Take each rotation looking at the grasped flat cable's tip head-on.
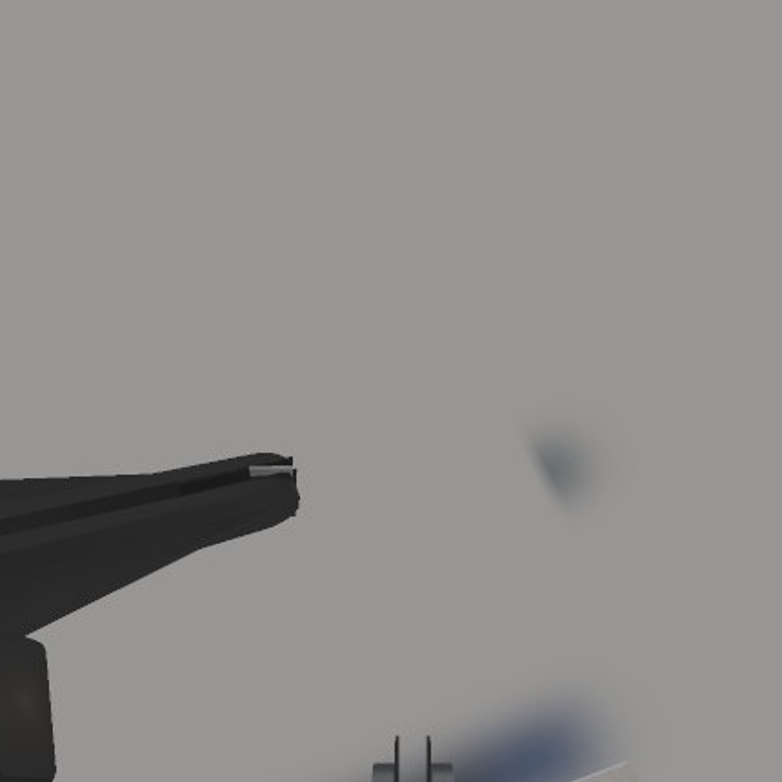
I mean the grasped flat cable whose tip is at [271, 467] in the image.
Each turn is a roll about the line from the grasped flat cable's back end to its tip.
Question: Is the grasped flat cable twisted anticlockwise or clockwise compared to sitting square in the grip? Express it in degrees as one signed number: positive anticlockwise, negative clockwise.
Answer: -17
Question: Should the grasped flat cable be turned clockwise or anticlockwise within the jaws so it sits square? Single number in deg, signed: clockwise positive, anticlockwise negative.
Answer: -17
